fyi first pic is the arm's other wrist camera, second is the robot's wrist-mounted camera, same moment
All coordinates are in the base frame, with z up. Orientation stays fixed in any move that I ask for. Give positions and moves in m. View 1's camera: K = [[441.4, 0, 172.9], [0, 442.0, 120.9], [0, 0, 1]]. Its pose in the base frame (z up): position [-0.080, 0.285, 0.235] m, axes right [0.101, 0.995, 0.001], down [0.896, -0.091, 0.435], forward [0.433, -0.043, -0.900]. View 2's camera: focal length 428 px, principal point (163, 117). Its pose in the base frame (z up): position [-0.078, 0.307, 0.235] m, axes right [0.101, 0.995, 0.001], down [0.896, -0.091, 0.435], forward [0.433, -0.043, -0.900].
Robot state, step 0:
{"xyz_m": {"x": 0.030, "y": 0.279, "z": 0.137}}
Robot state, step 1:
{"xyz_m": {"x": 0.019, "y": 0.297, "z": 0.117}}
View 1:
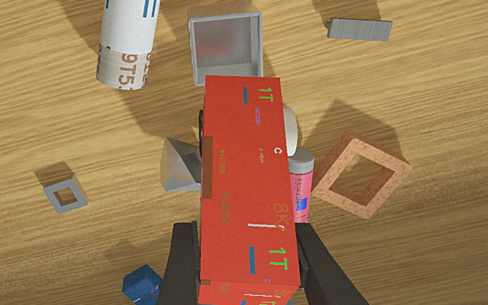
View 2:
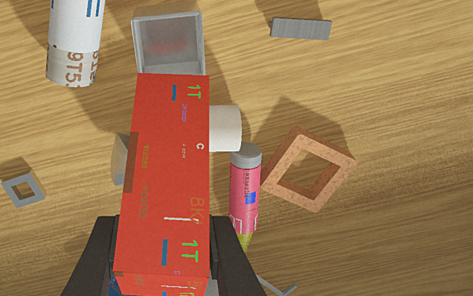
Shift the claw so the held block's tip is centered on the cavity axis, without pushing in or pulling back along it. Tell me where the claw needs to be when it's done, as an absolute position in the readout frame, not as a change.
{"x": 0.010, "y": 0.297, "z": 0.117}
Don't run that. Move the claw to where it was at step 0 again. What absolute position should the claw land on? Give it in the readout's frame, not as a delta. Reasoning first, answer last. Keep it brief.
Now at {"x": 0.019, "y": 0.297, "z": 0.117}
Move by {"x": 0.011, "y": -0.018, "z": 0.020}
x: 0.019 + 0.011 = 0.030
y: 0.297 - 0.018 = 0.279
z: 0.117 + 0.020 = 0.137
Answer: {"x": 0.030, "y": 0.279, "z": 0.137}
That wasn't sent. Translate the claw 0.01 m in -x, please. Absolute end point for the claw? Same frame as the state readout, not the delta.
{"x": 0.009, "y": 0.297, "z": 0.117}
